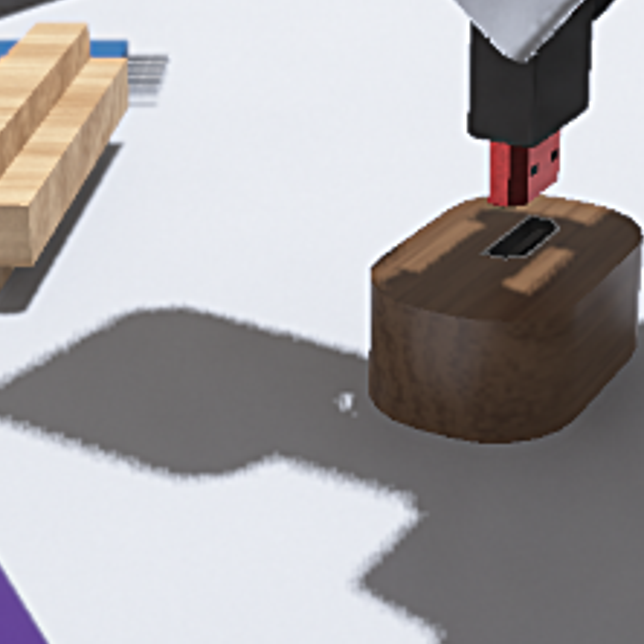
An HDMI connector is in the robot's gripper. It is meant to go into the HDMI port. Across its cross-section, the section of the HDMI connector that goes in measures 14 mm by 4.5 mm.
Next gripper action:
It's lined up and straight, so guide it straight in.
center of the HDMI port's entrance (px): (525, 238)
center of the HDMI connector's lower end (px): (527, 190)
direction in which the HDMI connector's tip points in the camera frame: [-0.02, 0.94, 0.34]
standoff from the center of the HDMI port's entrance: 6.6 mm
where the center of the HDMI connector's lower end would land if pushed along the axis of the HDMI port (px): (525, 238)
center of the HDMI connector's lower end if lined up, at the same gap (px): (526, 190)
